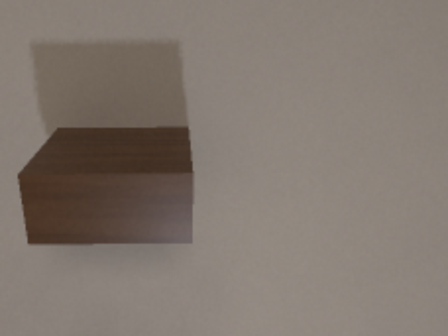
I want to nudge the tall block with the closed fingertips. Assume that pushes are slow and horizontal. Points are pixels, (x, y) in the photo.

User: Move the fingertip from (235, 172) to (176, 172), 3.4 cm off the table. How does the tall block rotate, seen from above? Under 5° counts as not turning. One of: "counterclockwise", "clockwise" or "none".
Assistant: none
